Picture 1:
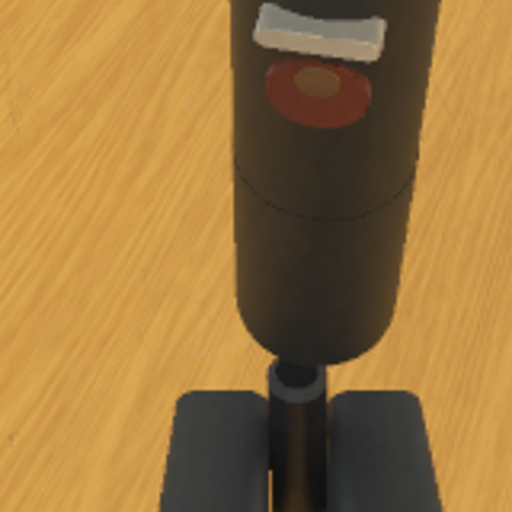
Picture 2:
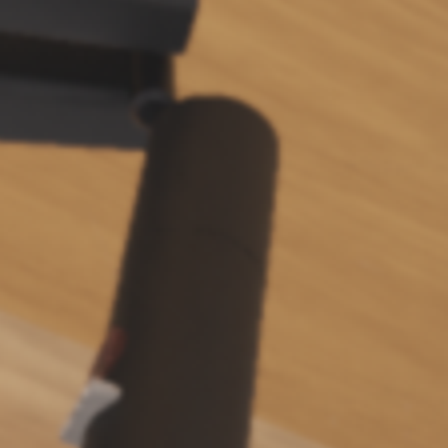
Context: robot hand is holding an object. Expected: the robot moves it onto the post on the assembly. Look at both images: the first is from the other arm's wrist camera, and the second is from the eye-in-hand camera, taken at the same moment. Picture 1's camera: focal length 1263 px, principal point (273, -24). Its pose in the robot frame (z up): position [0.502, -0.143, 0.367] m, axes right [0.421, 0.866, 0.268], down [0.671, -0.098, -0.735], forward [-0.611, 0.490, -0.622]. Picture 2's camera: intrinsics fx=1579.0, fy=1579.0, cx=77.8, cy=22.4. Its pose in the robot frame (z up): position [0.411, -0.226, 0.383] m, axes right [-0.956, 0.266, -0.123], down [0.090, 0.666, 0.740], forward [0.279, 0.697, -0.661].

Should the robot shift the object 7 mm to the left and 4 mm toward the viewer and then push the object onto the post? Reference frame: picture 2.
Not yet. Tilt the object's tail end 8.7° to the right, pivoting on its leading end. Then make that move, and slide it straight on.
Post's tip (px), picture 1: (297, 370)
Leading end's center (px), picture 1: (315, 293)
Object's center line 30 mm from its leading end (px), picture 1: (327, 102)
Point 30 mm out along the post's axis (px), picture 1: (294, 141)
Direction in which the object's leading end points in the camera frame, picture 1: [-0.01, 0.70, 0.72]
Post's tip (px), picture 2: (154, 114)
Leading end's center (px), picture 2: (214, 146)
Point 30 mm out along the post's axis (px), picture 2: (161, 286)
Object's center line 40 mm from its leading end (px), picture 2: (174, 389)
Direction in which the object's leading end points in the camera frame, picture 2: [0.17, -0.53, 0.83]
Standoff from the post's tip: 2 mm
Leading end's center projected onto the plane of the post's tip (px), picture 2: (213, 138)
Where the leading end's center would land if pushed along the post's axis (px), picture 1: (315, 303)
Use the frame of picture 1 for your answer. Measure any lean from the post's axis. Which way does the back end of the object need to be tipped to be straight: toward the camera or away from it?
The back end needs to be tipped away from the camera.
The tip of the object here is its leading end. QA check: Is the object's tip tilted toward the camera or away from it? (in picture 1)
The tip is tilted 8.7° away from the camera.
